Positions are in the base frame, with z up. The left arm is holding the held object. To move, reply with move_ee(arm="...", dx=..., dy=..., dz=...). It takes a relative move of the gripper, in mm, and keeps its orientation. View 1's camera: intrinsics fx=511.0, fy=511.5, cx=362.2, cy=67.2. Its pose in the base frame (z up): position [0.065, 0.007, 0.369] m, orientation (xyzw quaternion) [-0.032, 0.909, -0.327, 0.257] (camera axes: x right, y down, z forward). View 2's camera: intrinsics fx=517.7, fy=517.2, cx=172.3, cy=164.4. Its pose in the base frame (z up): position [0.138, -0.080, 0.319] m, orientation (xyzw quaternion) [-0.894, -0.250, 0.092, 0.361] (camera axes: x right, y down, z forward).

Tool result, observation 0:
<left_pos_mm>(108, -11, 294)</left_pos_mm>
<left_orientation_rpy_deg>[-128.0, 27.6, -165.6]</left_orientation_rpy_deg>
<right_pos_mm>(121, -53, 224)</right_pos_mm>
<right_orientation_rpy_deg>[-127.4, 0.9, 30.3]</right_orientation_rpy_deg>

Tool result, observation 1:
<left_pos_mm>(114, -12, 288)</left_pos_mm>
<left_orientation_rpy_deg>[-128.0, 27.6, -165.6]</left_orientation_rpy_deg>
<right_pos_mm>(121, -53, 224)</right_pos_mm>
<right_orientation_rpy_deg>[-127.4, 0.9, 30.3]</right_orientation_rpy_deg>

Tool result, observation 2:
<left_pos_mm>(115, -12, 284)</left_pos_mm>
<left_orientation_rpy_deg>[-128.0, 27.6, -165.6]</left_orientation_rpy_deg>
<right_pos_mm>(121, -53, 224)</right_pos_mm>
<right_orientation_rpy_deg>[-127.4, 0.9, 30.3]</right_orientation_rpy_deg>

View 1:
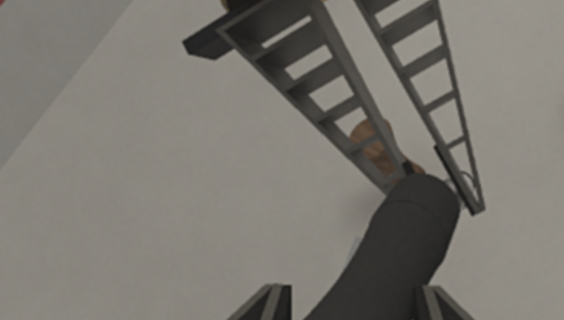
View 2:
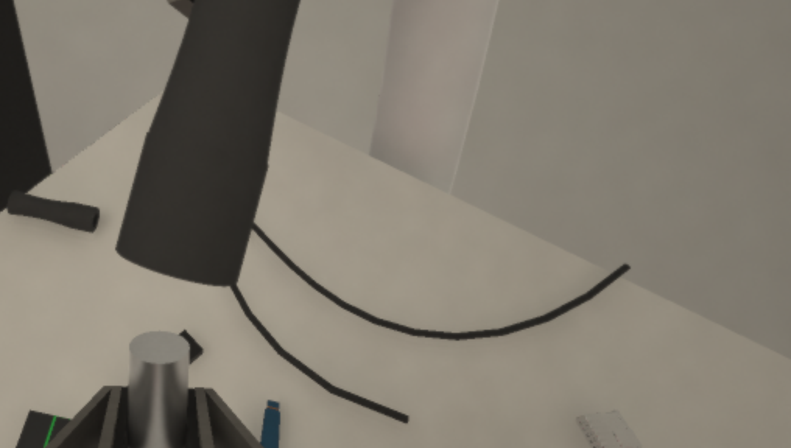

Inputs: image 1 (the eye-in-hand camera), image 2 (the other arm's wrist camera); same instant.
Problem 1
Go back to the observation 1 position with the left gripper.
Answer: move_ee(arm="left", dx=-1, dy=0, dz=4)
